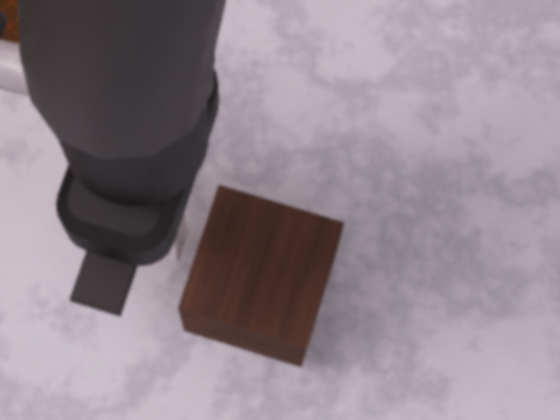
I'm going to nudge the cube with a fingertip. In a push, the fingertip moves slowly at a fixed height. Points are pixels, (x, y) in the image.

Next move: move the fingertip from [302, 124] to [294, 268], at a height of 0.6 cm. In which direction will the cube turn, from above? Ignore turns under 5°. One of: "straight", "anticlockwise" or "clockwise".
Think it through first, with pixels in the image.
In the image, it goes mostly down.
The center of mass is at [261, 278]. Projected to the push's height, it's at [260, 288].
The push's line passes right of the center of mass.
Pushing down, right of the center of mass, turns it clockwise.
Answer: clockwise
